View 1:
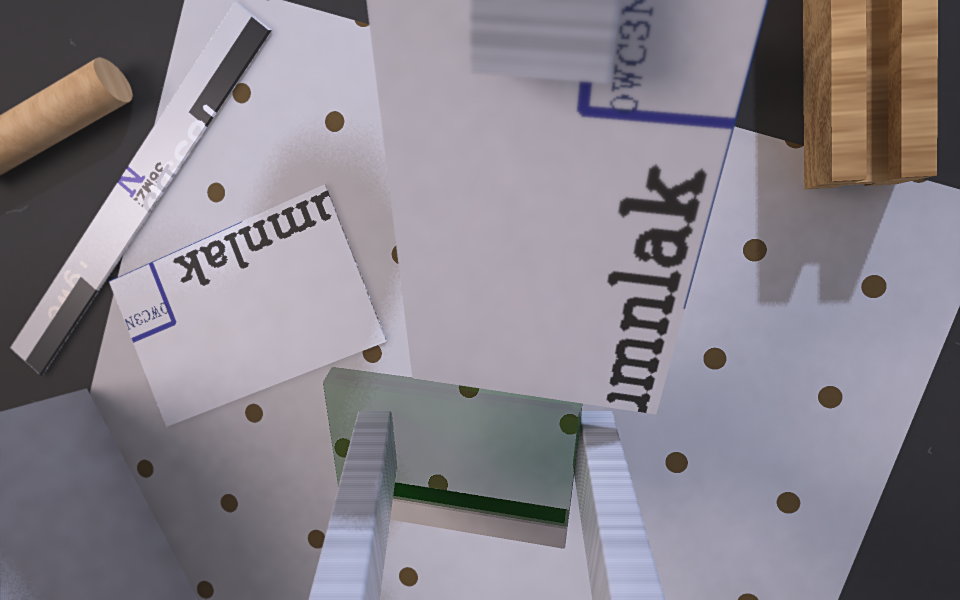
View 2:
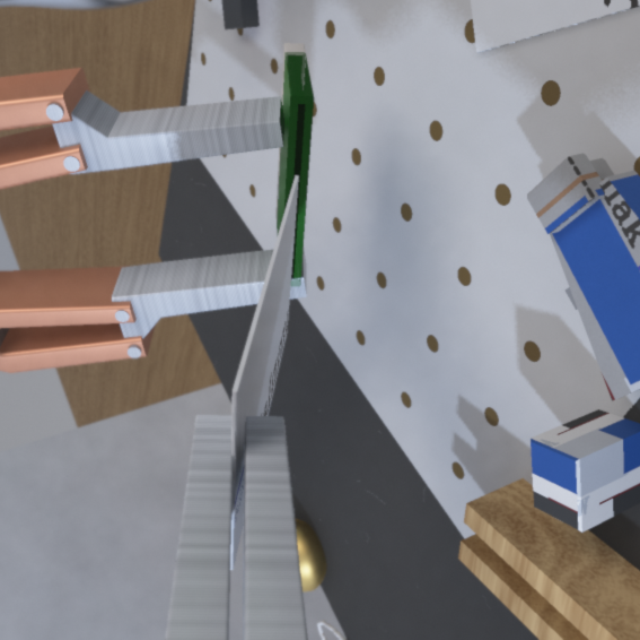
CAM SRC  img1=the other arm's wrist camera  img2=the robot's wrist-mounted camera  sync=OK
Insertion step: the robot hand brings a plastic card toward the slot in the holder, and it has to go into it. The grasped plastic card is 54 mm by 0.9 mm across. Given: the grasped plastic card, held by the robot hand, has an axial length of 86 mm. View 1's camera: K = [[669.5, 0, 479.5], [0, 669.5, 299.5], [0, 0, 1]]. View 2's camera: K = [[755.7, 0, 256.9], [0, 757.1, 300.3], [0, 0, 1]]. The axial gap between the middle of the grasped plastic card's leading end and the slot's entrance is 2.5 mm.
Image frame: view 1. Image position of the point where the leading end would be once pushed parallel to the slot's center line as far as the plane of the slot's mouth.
[530, 403]
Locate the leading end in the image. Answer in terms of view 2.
[291, 259]
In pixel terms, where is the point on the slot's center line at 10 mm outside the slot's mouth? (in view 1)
[450, 356]
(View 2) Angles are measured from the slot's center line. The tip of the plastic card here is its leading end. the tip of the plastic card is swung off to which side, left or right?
right
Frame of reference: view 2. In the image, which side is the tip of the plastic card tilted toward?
Right
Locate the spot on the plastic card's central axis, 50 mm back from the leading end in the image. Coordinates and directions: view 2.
[262, 372]
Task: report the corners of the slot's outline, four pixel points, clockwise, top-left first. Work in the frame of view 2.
[298, 105], [305, 105], [293, 279], [287, 279]
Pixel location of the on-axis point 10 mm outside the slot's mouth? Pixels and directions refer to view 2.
[297, 216]
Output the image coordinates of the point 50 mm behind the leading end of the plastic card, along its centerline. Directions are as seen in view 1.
[543, 206]
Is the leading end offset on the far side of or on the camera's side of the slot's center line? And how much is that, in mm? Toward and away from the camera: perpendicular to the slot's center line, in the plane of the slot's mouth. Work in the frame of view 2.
Far side, 18.1 mm
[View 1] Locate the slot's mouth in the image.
[450, 391]
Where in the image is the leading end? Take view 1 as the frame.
[531, 394]
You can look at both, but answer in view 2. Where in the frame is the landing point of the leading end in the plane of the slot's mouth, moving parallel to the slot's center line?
[290, 254]
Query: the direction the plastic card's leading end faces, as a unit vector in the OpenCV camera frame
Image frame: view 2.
[0.17, -0.58, 0.80]
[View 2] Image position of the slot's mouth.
[295, 198]
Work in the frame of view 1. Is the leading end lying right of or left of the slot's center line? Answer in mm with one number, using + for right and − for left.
18.0
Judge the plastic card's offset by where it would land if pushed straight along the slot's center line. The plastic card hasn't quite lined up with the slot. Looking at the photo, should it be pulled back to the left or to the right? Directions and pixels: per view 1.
It should be pulled back to the left.
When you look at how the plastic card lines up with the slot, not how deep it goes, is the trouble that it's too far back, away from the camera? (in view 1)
No
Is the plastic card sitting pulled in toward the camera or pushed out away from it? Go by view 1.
Pulled in toward the camera, 3.4 mm.
